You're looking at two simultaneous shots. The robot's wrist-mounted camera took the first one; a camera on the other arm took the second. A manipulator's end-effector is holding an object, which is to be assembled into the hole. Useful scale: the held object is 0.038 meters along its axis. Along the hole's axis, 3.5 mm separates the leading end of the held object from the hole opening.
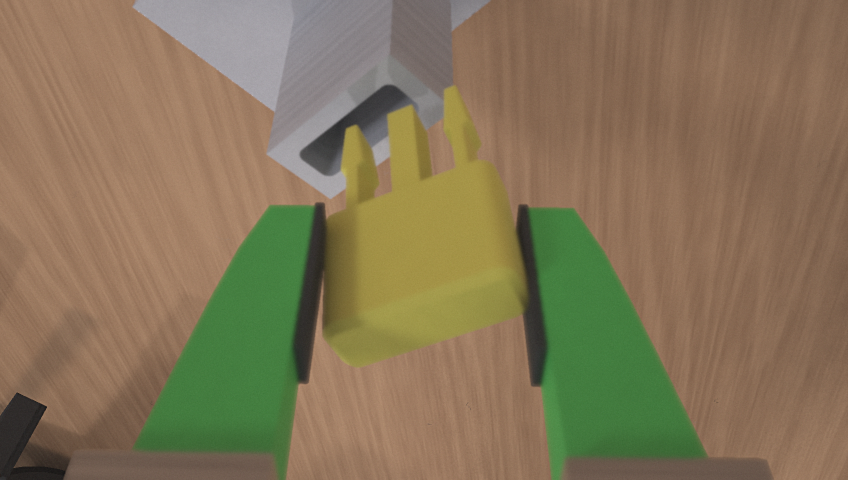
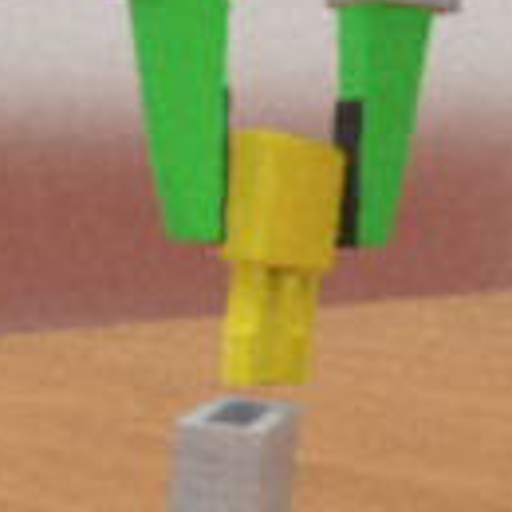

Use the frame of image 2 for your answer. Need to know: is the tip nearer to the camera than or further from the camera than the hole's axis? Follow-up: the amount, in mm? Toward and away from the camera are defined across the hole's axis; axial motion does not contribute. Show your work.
Image 2: tip at (264, 384), hole at (239, 413)
Image 1: tip at (407, 121), hole at (357, 132)
Let g be the gap along the axis, d the offset away from image 2's camera, and s the offset to the right in image 2
s ≈ 3.5 mm
In image 2 it looks 5.0 mm out along the axis: 0.98 g + 0.18 d = 5.0
In image 1 it looks -2.3 mm out along the axis: 0.65 g - 0.68 d + 0.35 s = -2.3
Solving: g = 3.5 mm, d = 8.6 mm
Answer: Further, 8.6 mm

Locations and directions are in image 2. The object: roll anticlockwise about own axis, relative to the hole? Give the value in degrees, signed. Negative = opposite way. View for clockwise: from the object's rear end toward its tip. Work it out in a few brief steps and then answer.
Across its tip, its midline runs from (249, 381) to (279, 386)
Matched to the hole, that would run from (247, 381) to (281, 386)
So it's rolled about 20° clockwise
Answer: -20

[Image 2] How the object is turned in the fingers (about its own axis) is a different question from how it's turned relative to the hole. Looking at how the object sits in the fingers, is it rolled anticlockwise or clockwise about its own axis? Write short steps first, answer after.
Across its tip, its midline runs from (249, 381) to (279, 386)
Square in the fingers, that would run from (254, 381) to (274, 386)
So it's rolled about 24° anticlockwise
Answer: Anticlockwise

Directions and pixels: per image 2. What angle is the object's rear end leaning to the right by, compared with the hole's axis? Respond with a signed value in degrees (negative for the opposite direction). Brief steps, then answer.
Tip at (264, 384)
30 mm back along its center line: (284, 193)
If it were straight, that would be at (279, 193)
The difference has a component of 5.3 px to the right
At about 6.43 px/mm, that's 5.3 / 6.43 = 0.8 mm
Its rear end leans asin(0.8 / 30) = 2° that way, so its tip points to the left
Answer: 2

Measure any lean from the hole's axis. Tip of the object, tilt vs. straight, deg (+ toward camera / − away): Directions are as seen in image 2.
5°

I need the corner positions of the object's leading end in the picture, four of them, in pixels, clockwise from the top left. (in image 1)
(345, 129), (455, 84), (470, 114), (361, 156)

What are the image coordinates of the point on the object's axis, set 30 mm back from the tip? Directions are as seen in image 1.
(421, 271)

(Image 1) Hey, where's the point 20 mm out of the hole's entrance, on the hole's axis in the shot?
(348, 228)

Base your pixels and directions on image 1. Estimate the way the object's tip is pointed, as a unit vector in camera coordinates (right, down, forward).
[-0.06, -0.69, 0.72]

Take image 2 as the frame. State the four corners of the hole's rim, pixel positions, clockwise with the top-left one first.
(199, 422), (233, 400), (276, 405), (246, 427)

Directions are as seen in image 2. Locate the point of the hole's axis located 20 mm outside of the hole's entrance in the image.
(249, 284)

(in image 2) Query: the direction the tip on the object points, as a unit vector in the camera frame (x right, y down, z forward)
[-0.11, 0.98, 0.14]

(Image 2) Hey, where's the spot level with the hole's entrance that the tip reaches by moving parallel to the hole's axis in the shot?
(262, 405)

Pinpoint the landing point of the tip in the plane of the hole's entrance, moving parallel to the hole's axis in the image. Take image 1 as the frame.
(407, 106)

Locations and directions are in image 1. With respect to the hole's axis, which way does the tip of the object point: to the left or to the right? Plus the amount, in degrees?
Left, 4°

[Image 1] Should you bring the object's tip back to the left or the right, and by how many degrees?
The right, 4°
